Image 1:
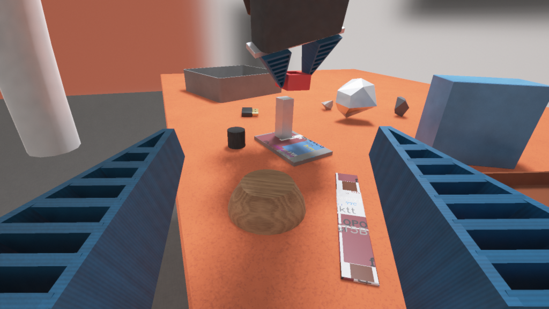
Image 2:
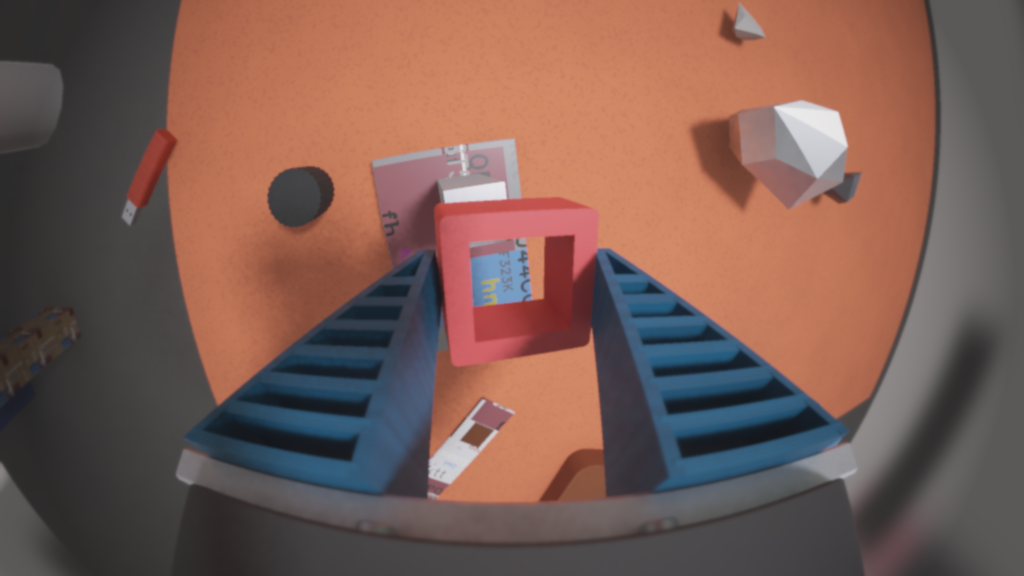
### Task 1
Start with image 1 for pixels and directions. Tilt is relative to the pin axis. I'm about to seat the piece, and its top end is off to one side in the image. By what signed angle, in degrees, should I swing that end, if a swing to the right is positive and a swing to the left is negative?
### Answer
-2°
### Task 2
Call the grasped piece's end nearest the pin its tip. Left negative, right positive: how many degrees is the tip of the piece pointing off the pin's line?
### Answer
-2°
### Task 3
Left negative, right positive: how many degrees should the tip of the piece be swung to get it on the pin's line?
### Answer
2°
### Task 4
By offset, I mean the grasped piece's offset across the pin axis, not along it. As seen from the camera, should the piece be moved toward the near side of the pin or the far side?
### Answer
far
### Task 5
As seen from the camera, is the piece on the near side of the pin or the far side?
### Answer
near
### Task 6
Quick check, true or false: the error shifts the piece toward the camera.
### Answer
True
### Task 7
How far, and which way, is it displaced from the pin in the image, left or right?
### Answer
8.6 mm right
